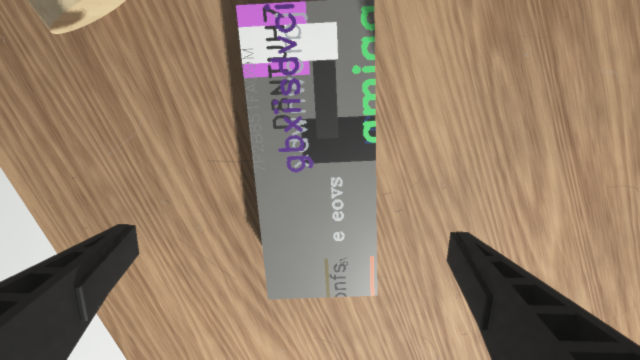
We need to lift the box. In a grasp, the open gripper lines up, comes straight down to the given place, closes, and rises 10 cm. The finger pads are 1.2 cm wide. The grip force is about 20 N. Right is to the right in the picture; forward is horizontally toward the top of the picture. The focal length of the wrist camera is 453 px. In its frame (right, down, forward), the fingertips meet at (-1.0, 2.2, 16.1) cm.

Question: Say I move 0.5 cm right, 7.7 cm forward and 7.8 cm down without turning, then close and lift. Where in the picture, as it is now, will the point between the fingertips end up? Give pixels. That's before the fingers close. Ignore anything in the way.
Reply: (312, 10)

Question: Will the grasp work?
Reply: Yes
